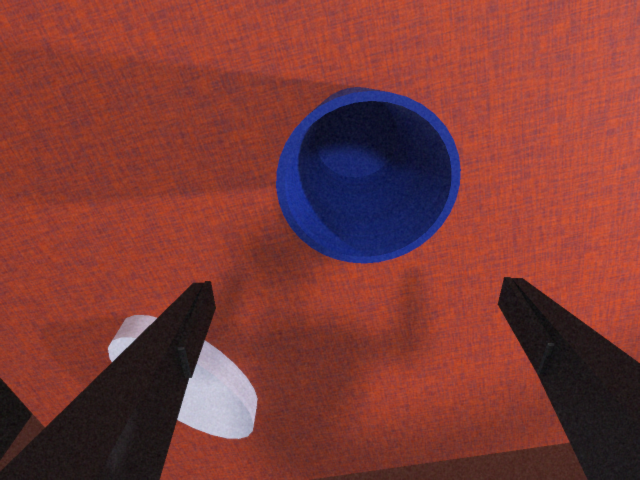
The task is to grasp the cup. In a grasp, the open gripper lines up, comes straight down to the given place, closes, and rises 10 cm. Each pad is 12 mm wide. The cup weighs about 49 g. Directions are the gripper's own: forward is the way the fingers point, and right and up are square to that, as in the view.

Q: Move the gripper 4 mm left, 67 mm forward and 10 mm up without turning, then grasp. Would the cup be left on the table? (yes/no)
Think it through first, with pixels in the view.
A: Open fingertips: (232, 193) and (443, 189)
Their height above the table: 41 mm
Way in: clear.
The fingers overlap it by 30 mm from their tips.
Width at the pads: 68 mm
Once gripped, the pads press on it about 20° from head-on.
Weight: about 49 g
Center of mass: (360, 155), 15 mm horizontally from the middle of where it's gripped
The pads can hold that.
Answer: no

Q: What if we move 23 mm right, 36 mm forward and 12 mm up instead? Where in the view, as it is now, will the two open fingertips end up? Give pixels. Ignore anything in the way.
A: (284, 216) and (530, 212)

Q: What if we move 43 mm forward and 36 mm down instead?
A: (244, 299) and (453, 296)

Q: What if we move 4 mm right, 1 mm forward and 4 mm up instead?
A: (224, 283) and (512, 279)

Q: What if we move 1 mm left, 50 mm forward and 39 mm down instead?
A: (246, 295) and (447, 292)
